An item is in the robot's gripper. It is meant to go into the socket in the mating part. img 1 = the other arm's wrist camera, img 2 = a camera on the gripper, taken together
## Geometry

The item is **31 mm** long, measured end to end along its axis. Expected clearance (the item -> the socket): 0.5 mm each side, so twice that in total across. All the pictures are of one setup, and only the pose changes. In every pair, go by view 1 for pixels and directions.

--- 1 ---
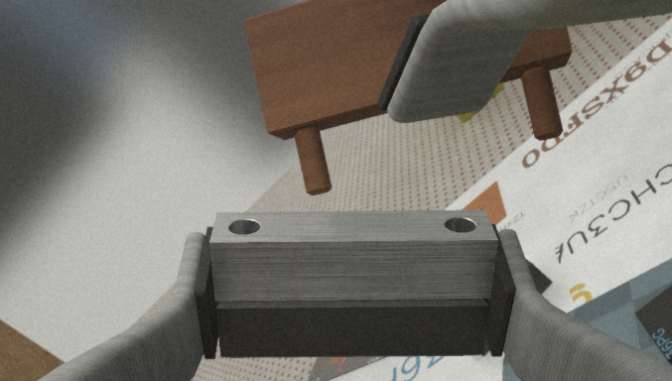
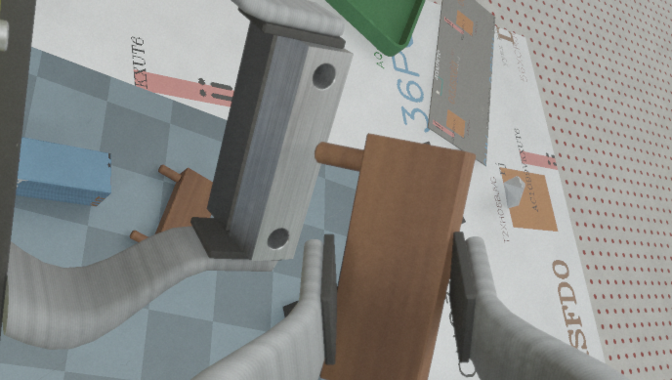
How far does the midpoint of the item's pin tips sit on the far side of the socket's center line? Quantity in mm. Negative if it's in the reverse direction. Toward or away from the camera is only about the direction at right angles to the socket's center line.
-2.4
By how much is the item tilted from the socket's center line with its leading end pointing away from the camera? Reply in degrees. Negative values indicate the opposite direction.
-31
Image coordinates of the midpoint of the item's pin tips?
(430, 166)
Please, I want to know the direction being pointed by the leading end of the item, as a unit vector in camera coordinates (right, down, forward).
[0.21, 0.98, -0.03]
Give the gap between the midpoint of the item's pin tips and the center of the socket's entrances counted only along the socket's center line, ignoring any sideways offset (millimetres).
13.1 mm

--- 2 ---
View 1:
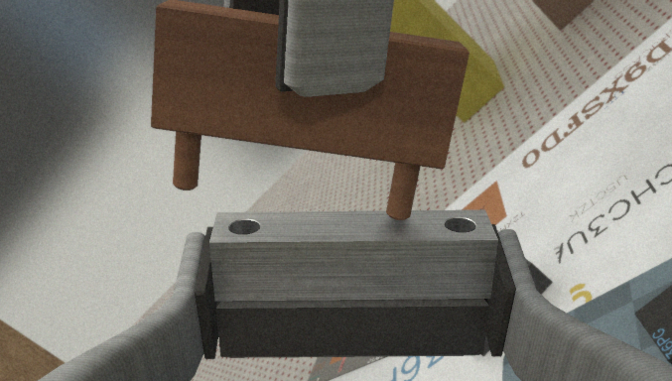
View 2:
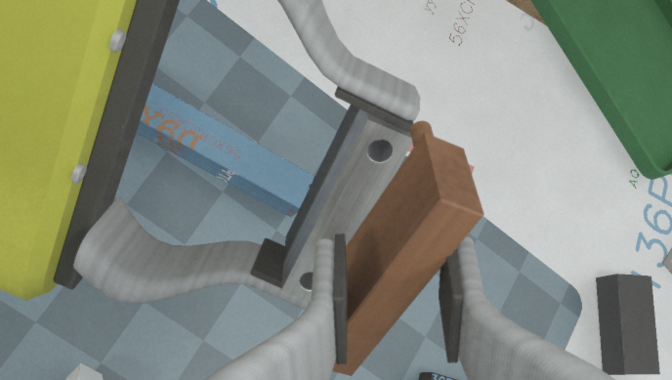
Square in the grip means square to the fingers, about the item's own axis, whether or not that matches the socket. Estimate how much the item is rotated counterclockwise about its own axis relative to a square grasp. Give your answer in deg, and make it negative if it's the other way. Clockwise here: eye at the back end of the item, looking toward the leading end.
-29
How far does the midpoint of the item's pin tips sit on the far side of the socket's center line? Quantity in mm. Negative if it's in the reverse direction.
+2.8
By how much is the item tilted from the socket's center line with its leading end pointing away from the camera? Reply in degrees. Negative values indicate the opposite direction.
-6
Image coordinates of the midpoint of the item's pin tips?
(291, 202)
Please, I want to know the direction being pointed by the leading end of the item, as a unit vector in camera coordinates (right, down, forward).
[-0.14, 0.91, 0.40]
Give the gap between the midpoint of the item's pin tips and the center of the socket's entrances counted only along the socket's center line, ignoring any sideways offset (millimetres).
3.4 mm
